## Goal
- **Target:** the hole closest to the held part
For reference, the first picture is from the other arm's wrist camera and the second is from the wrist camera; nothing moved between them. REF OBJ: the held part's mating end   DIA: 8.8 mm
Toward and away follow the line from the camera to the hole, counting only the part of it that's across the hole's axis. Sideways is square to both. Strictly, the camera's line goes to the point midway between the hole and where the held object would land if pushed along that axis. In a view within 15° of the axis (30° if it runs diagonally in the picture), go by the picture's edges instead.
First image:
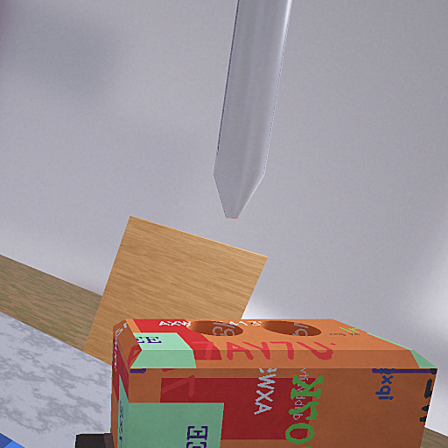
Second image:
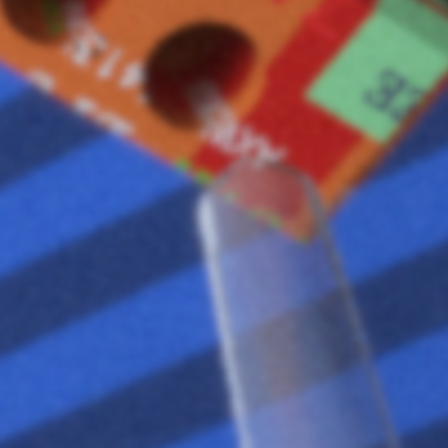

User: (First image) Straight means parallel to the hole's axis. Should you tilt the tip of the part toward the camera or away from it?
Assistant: away
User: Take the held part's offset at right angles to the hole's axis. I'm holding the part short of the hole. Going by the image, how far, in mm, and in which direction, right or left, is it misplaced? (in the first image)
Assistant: 1.5 mm, right
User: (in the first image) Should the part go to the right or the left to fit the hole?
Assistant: It should go to the left.
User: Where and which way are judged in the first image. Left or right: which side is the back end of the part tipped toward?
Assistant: Right
